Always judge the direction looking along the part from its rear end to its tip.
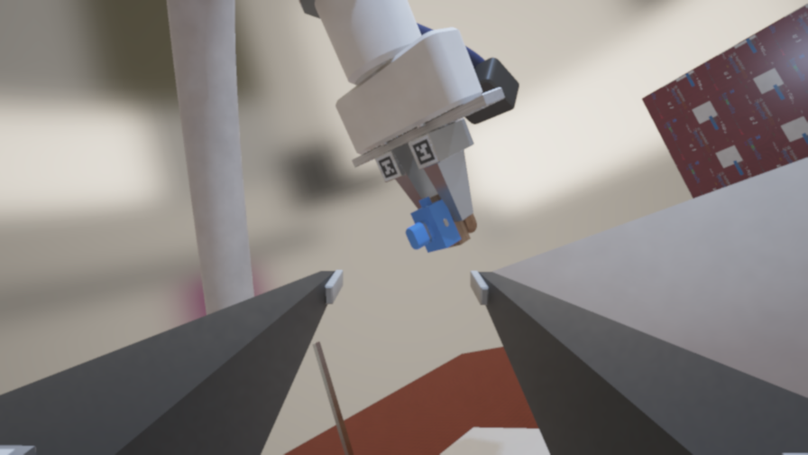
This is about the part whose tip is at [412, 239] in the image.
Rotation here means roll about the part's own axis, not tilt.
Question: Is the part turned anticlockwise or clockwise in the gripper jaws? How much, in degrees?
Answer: 5 degrees clockwise
